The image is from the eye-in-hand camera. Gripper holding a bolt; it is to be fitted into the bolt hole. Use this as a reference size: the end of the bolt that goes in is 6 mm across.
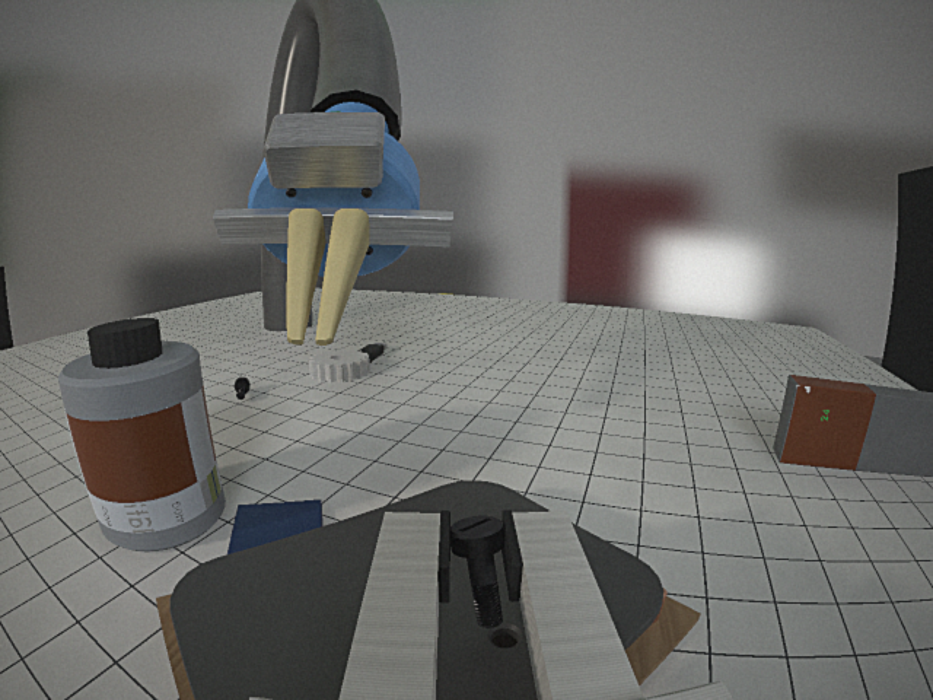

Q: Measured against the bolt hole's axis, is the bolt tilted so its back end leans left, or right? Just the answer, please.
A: left
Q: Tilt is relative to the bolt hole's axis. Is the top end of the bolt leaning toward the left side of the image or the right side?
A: Left side
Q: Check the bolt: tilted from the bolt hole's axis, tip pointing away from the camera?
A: no
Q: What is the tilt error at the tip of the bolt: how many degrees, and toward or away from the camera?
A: 12° toward the camera
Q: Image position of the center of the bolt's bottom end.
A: (490, 621)
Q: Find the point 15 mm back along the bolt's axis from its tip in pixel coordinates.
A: (481, 565)
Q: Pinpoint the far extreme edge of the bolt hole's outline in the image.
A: (505, 625)
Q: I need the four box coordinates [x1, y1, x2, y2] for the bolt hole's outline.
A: [491, 625, 518, 645]
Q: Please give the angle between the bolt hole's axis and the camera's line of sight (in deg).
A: 41
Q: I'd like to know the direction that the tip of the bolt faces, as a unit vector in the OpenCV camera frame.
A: [0.14, 0.99, 0.01]
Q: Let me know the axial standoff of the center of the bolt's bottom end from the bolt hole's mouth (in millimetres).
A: 5.3
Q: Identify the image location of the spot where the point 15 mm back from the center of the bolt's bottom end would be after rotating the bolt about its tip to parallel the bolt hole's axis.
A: (493, 573)
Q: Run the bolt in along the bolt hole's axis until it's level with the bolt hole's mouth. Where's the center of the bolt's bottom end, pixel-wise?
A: (489, 636)
